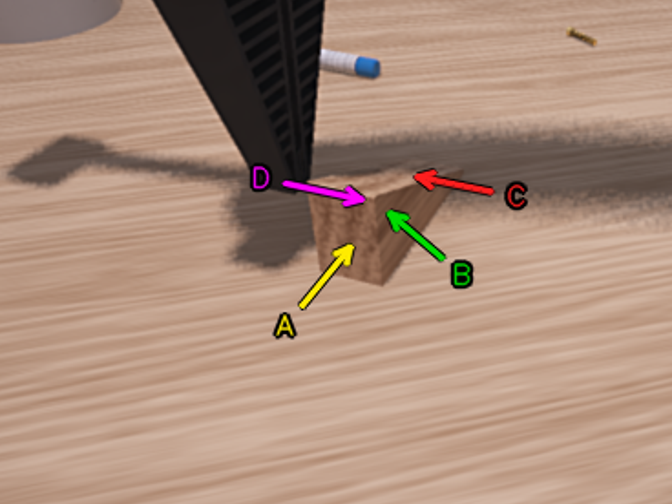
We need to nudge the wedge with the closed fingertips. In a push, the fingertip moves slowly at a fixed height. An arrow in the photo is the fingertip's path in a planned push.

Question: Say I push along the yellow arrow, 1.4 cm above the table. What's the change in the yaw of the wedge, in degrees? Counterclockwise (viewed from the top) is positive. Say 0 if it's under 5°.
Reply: 0
